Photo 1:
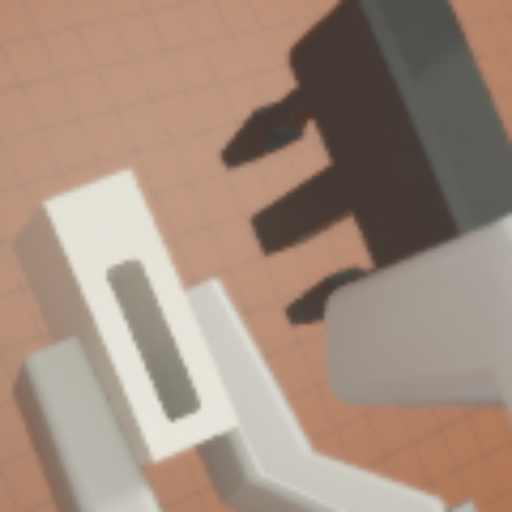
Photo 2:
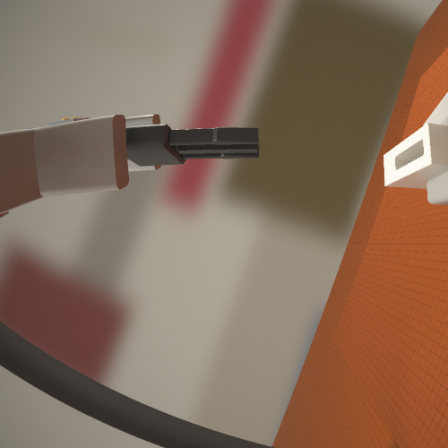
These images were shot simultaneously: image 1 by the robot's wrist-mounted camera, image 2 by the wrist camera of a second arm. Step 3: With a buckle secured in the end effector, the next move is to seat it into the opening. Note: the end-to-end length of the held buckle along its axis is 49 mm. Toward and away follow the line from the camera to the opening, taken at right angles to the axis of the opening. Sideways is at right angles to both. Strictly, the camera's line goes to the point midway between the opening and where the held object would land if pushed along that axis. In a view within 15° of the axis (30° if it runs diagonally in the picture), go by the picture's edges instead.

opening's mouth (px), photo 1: (153, 339)
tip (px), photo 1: (274, 231)
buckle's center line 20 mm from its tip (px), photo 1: (338, 192)
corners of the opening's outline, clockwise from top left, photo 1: (103, 269), (138, 255), (204, 409), (168, 424)
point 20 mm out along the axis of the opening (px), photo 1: (190, 320)
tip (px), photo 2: (258, 144)
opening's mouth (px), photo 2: (408, 155)
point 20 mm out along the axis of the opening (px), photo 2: (355, 151)
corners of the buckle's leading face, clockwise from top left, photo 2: (258, 127), (259, 146), (258, 158), (257, 142)
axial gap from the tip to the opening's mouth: 52.9 mm
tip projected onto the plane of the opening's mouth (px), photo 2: (402, 152)
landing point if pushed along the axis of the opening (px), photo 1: (158, 302)
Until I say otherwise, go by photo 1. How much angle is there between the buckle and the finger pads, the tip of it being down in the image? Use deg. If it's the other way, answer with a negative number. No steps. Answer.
0
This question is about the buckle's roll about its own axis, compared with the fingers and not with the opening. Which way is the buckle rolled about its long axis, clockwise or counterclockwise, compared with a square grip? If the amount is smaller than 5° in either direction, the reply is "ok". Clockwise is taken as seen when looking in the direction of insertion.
counterclockwise
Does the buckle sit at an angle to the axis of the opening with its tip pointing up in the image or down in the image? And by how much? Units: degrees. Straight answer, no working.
0°
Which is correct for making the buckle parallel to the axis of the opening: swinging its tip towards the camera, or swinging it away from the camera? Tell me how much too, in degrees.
0°
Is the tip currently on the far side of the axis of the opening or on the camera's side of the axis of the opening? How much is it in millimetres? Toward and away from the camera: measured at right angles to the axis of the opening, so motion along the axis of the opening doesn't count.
3.3 mm to the far side
